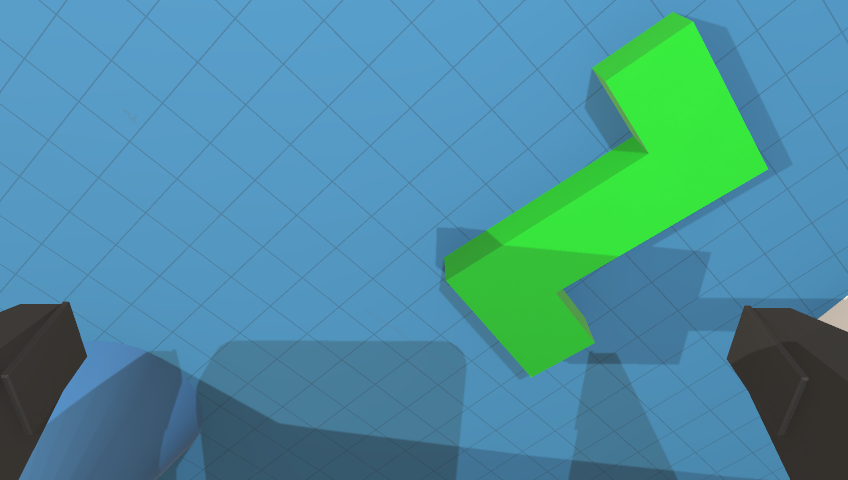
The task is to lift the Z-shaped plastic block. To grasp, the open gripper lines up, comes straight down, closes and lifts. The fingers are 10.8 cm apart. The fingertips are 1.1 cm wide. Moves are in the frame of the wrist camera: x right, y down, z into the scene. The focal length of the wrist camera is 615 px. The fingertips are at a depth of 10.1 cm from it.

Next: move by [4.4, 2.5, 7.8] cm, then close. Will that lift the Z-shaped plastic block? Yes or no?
No

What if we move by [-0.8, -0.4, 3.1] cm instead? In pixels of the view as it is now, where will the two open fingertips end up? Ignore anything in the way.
[124, 287] and [626, 290]

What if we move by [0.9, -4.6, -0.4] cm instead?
[124, 36] and [805, 46]
